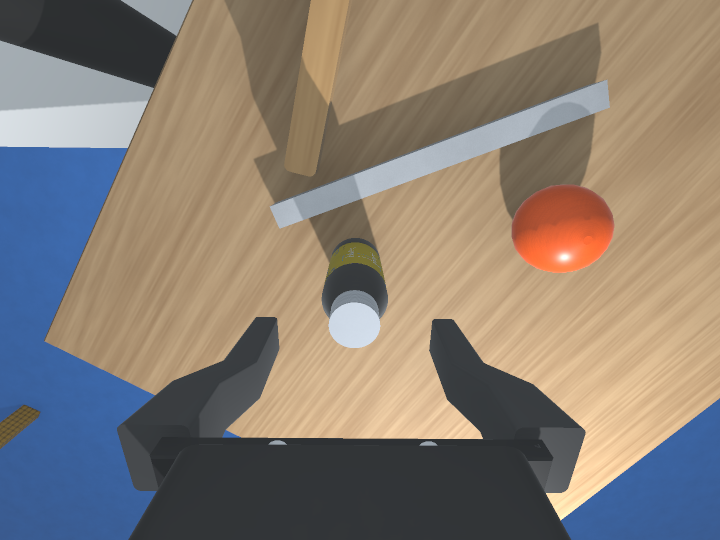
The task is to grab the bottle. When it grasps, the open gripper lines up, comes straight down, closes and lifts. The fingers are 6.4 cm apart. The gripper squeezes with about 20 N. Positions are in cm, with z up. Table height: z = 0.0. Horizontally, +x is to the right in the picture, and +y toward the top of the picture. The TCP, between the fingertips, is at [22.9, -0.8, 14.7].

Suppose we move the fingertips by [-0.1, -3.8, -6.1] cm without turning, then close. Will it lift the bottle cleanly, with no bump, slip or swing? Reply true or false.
false

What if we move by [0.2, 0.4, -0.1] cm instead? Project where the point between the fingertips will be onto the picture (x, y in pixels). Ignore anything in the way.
[360, 324]

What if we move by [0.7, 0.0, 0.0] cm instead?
[370, 335]

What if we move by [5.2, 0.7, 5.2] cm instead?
[550, 413]

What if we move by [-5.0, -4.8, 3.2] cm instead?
[222, 491]

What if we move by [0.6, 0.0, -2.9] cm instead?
[366, 304]

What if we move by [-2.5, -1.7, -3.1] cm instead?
[307, 331]

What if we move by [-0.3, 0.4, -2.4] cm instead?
[349, 301]

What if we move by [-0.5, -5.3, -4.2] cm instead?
[346, 376]
